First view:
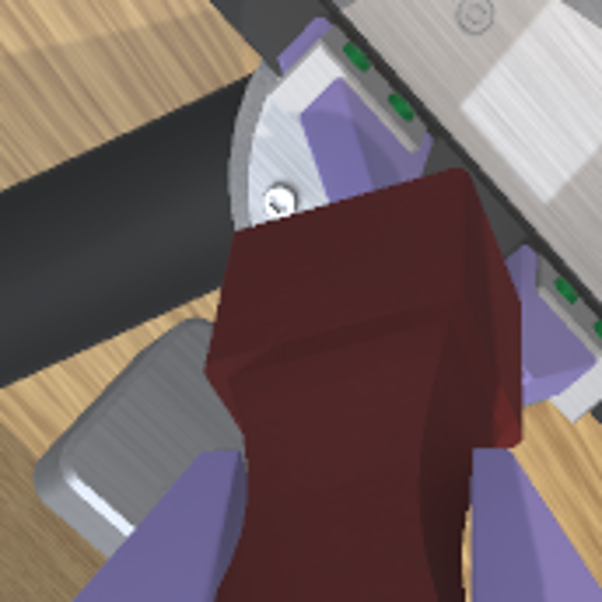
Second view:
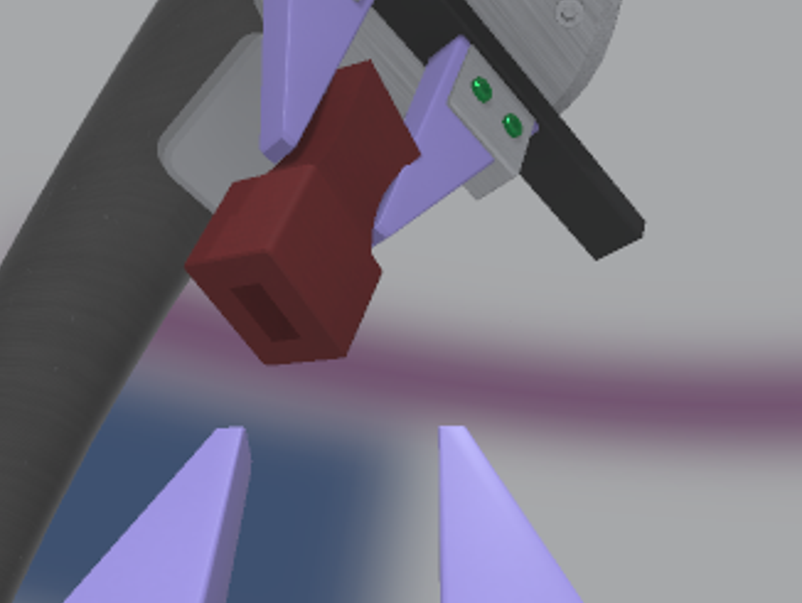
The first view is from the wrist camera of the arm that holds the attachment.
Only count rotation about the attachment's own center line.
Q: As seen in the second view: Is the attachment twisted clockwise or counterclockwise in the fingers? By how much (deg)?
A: 18° clockwise
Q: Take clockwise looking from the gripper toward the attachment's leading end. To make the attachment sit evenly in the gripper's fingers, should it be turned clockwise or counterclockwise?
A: Clockwise
